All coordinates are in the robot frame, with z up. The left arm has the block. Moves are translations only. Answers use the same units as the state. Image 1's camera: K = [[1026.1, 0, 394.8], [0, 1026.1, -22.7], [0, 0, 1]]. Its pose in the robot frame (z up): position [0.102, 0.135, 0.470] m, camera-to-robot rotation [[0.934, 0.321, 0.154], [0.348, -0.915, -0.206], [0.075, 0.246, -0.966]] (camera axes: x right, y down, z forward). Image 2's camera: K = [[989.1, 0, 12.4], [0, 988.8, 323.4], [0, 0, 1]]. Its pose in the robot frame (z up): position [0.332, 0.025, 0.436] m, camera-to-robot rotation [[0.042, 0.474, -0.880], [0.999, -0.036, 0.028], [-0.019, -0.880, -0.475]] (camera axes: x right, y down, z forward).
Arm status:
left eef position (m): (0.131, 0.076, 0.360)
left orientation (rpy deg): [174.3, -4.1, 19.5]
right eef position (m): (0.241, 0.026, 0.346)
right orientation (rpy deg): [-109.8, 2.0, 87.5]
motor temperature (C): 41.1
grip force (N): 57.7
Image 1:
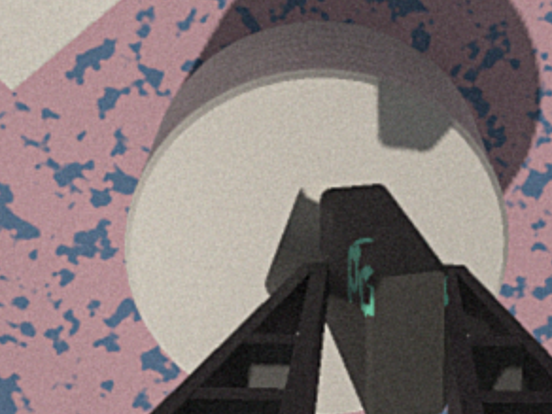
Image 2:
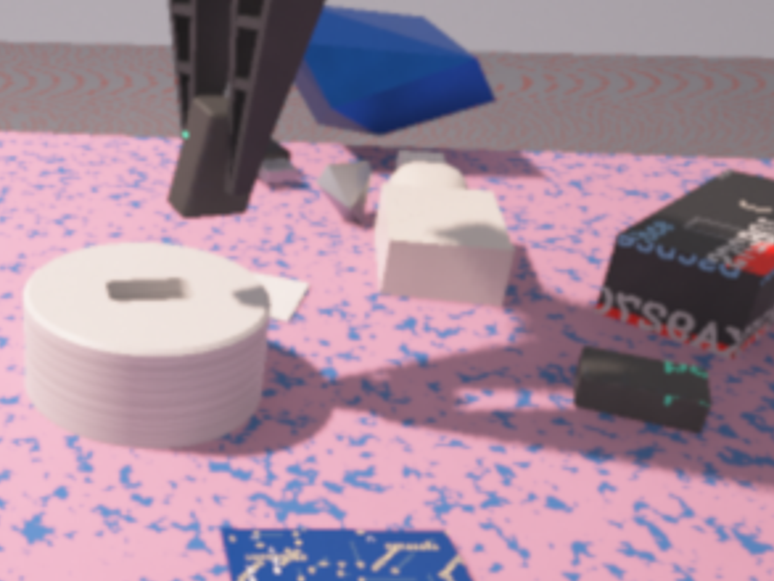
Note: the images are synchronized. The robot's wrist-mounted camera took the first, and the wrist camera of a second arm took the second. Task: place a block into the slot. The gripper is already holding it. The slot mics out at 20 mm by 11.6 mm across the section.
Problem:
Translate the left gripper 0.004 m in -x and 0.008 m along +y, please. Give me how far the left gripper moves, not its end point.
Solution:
(-0.004, 0.008, 0.000)
